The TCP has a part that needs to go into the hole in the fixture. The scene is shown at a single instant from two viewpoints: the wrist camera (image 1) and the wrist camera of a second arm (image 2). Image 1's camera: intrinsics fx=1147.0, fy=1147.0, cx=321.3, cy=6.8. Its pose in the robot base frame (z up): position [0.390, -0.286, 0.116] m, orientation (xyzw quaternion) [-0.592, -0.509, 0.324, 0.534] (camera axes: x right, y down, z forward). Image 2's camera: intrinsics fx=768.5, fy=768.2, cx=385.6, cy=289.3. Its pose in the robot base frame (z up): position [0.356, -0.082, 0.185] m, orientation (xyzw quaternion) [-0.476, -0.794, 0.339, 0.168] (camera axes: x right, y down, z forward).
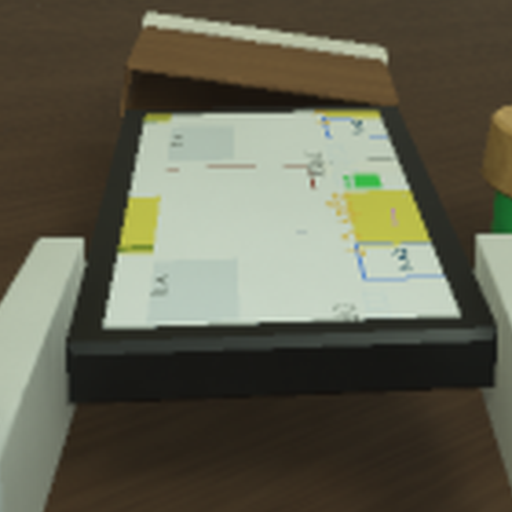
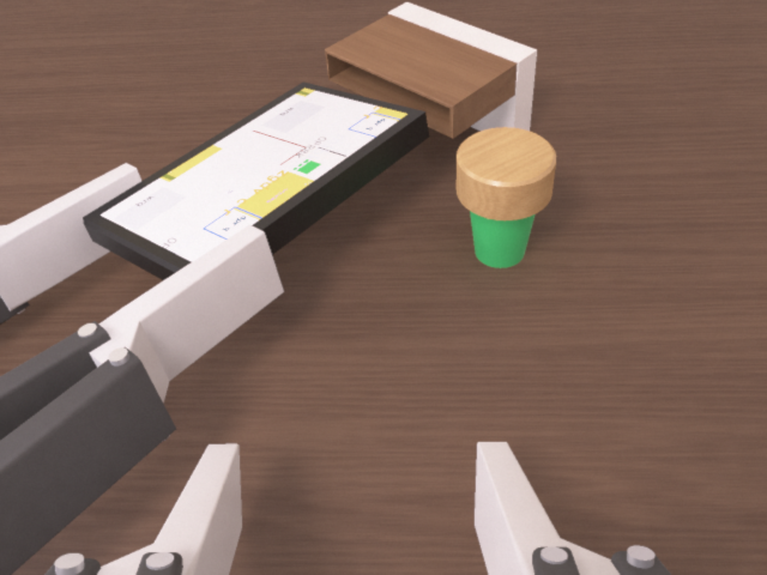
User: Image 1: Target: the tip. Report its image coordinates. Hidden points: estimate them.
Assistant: (262, 126)
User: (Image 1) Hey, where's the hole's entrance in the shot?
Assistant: (259, 110)
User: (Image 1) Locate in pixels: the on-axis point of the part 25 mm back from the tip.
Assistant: (266, 166)
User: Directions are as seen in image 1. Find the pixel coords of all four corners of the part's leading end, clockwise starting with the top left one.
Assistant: (131, 113), (390, 108), (389, 138), (132, 143)
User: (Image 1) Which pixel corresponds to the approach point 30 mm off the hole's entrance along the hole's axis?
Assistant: (257, 154)
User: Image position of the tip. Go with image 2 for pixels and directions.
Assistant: (365, 106)
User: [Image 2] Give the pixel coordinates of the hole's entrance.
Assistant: (385, 92)
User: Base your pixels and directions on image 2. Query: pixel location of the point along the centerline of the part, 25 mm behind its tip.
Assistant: (318, 138)
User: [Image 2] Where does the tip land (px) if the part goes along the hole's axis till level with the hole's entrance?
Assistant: (387, 92)
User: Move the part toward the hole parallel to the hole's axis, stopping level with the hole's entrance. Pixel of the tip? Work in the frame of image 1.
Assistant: (262, 110)
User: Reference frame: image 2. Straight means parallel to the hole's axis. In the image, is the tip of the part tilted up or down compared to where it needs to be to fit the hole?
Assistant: up
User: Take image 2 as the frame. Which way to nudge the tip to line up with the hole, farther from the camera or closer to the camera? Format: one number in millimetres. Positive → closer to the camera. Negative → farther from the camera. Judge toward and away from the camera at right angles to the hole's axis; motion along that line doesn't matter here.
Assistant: -0.7
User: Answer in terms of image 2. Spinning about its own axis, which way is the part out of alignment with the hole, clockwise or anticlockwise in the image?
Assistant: It's out anticlockwise.
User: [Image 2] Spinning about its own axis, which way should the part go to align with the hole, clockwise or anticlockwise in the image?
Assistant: It should go clockwise.
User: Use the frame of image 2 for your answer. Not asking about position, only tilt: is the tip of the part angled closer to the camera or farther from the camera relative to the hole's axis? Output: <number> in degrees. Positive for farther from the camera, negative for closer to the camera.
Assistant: +2.1
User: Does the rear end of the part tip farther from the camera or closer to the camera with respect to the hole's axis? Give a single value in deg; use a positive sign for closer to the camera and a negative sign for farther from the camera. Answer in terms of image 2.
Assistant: +2.1
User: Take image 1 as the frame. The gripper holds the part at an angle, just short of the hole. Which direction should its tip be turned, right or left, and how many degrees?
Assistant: Right, 2.8 degrees
